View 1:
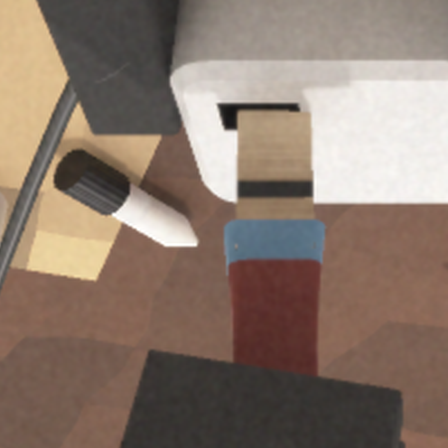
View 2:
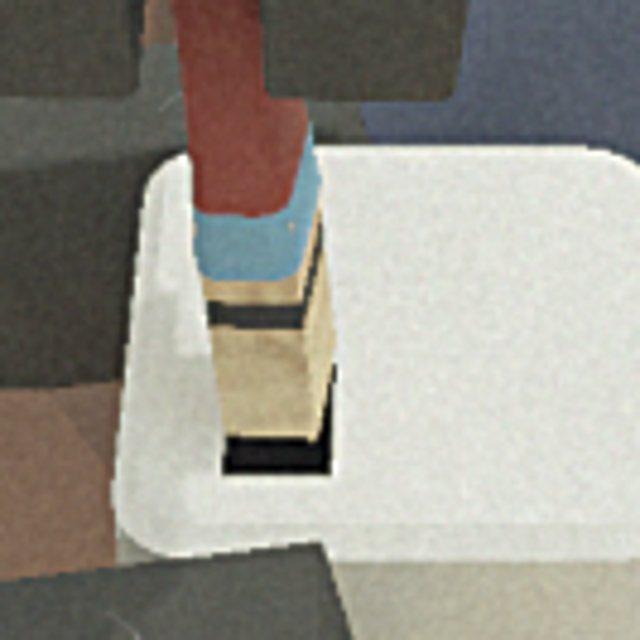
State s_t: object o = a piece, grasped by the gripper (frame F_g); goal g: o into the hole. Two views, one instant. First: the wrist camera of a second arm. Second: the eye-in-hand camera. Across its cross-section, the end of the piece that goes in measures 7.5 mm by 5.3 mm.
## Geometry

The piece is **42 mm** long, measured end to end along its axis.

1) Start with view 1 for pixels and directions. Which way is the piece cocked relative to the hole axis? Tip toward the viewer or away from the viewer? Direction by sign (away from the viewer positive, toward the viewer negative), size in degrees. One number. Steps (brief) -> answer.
If it were straight, the piece would be seen about 63° from end-on
It's seen about 57° from end-on
Its rear end leans 63 - 57 = 6° toward the viewer, so its tip points away from the viewer
=> 6
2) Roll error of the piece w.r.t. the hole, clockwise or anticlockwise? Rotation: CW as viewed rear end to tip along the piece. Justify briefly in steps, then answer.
Across its tip, its midline runs from (237, 124) to (310, 124)
Matched to the hole, that would run from (237, 126) to (310, 122)
So it's rolled about 7° clockwise
=> clockwise
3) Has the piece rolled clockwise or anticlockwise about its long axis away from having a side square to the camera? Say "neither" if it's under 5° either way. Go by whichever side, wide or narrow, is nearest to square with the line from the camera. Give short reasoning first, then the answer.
Across its tip, its midline runs from (237, 124) to (310, 124)
Square to the camera, that would run from (237, 125) to (310, 124)
So it's rolled about 2° clockwise
=> neither
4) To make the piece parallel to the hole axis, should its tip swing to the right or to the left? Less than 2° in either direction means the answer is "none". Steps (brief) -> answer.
Tip at (273, 124)
20 mm back along its center line: (275, 302)
If it were straight, that would be at (261, 309)
The difference has a component of 12.6 px to the right
At about 10.53 px/mm, that's 12.6 / 10.53 = 1.2 mm
Its rear end leans asin(1.2 / 20) = 3° that way, so its tip points to the left
=> right
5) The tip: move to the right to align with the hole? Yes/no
no
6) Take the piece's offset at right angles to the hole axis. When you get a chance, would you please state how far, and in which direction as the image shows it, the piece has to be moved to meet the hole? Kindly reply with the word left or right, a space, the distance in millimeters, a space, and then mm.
left 1.4 mm
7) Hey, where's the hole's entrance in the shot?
(260, 117)
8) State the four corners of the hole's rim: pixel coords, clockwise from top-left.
(216, 102), (298, 102), (303, 130), (223, 130)
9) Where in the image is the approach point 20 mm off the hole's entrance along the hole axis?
(247, 301)
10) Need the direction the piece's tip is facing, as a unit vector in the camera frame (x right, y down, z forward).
[-0.07, -0.81, 0.58]
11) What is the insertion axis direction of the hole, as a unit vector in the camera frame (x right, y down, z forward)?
[0.00, -0.86, 0.51]
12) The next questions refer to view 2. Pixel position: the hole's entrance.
(279, 419)
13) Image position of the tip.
(282, 391)
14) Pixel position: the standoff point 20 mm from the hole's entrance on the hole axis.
(272, 163)
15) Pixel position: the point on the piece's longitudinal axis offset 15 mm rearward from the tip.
(254, 188)
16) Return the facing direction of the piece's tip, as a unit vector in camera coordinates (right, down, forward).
[0.06, 0.82, 0.56]
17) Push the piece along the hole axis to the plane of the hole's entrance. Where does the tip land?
(282, 400)
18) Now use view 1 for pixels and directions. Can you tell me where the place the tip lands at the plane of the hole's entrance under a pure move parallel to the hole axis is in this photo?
(274, 117)
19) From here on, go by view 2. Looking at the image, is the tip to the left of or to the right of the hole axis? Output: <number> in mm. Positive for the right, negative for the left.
0.2
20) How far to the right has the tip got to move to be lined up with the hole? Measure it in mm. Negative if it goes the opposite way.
-0.2
